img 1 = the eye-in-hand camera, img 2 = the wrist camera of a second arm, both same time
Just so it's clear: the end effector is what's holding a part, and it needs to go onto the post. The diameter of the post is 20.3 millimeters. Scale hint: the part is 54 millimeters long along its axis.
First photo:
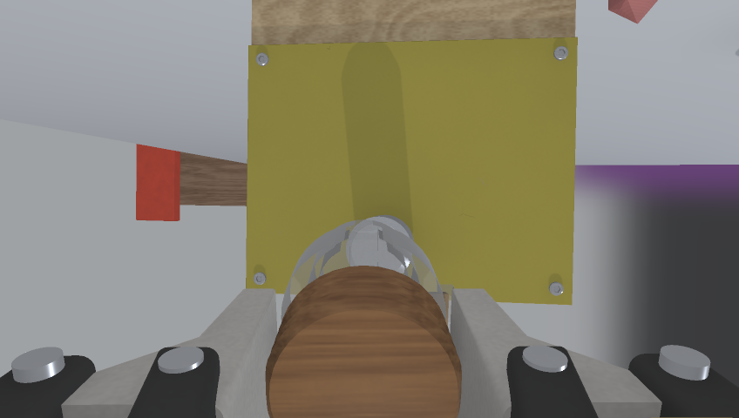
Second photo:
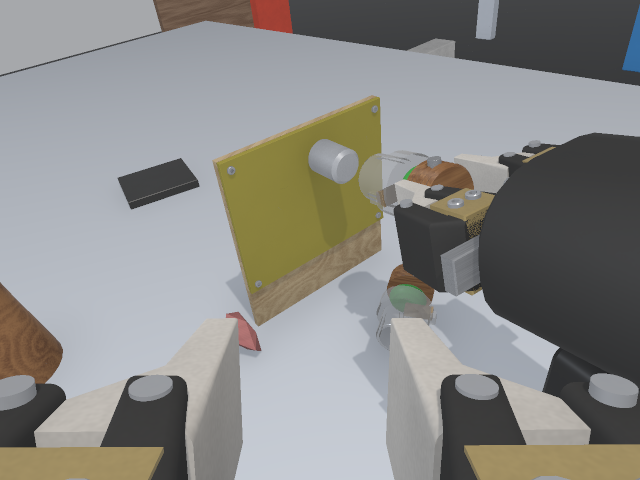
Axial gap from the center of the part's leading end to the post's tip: 23 mm
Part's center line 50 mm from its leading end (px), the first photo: x=363, y=381
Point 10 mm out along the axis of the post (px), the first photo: x=374, y=254
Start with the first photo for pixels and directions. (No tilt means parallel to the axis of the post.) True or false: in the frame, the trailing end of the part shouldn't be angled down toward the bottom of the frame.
True
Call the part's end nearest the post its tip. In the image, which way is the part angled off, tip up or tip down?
Tip up
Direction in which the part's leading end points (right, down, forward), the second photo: [-0.48, -0.28, 0.83]
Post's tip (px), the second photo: x=347, y=167
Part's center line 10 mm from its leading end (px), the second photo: x=389, y=180
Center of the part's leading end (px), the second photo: x=378, y=177
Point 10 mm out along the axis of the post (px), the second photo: x=359, y=173
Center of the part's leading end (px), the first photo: x=363, y=266
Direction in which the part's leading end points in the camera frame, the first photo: [-0.01, -0.23, 0.97]
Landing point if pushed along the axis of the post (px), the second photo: x=349, y=164
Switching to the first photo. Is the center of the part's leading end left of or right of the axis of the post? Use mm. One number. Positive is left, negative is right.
+1
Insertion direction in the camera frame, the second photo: [-0.62, -0.41, 0.67]
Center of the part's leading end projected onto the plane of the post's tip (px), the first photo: x=373, y=256
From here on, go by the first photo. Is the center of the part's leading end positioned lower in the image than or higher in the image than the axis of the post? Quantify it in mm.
Lower, 2 mm
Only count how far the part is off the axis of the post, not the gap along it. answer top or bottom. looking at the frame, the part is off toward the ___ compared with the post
bottom
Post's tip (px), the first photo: x=378, y=250
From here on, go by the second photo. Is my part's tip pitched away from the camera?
Yes.
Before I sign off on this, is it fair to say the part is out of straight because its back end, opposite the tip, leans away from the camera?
No
